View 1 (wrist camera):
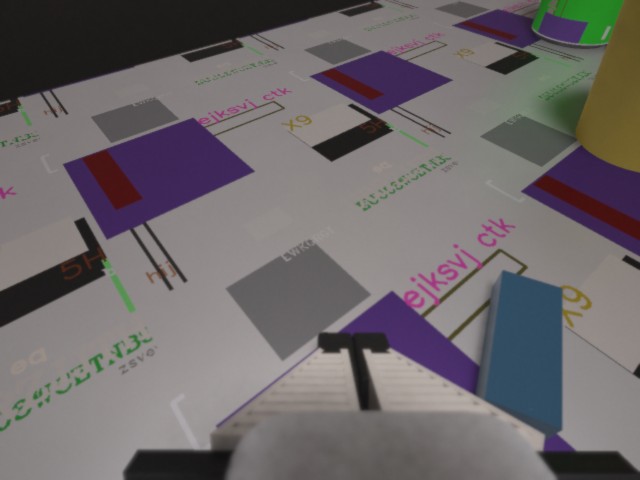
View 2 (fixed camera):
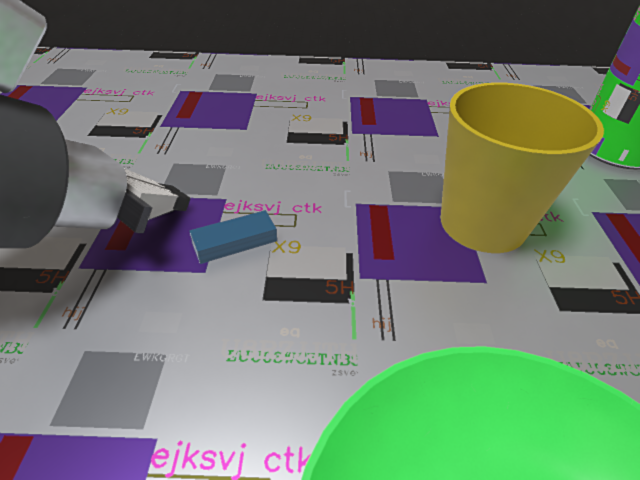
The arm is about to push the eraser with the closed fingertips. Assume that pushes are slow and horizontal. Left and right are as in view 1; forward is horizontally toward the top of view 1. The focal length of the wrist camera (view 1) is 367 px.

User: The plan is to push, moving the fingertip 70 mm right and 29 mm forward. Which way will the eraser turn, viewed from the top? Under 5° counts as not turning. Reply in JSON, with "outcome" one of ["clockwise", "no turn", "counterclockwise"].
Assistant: {"outcome": "clockwise"}

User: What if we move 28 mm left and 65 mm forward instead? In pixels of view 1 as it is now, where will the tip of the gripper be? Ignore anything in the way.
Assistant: (281, 210)
